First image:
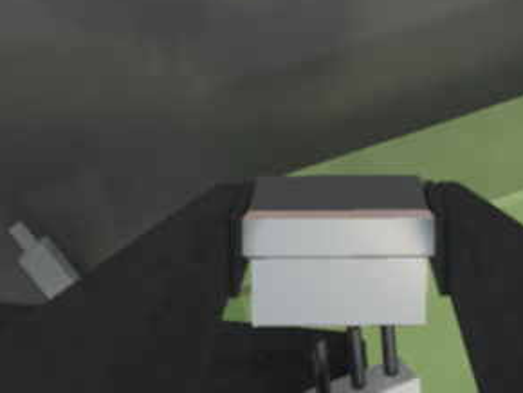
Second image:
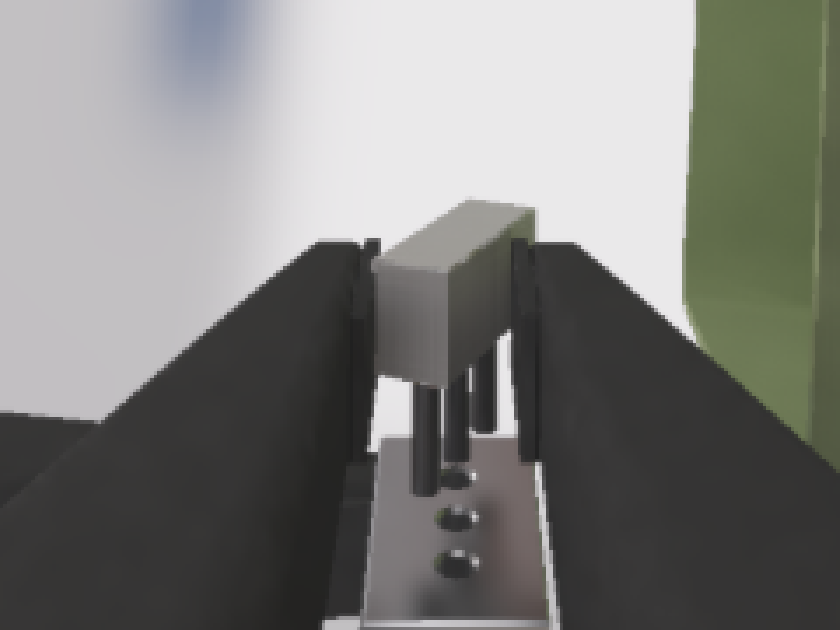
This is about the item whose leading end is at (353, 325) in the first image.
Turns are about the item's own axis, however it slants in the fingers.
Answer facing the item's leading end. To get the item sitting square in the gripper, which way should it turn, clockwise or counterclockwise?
Clockwise
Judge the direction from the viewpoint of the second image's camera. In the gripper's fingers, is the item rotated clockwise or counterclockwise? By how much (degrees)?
25 deg clockwise
